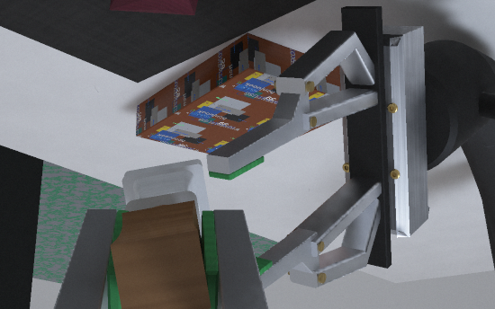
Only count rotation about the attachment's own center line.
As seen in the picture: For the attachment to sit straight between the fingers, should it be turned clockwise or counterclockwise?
clockwise

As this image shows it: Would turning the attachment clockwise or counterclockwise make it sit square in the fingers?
clockwise

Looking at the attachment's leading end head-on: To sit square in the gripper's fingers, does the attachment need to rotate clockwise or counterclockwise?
counterclockwise
